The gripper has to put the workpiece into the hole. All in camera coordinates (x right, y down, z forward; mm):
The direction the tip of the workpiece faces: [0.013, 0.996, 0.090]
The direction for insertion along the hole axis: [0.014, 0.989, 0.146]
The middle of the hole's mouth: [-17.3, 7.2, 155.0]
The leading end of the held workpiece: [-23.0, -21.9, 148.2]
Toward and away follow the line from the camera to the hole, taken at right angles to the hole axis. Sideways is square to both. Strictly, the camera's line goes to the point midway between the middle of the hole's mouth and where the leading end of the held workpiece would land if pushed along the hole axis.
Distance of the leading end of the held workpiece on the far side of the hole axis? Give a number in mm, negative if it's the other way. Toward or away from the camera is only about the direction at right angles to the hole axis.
-1.7
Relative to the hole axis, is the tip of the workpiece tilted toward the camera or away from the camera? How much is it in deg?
Toward, 3°
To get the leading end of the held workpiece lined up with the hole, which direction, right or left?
Right
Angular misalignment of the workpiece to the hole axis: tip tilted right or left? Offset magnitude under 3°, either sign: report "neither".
neither
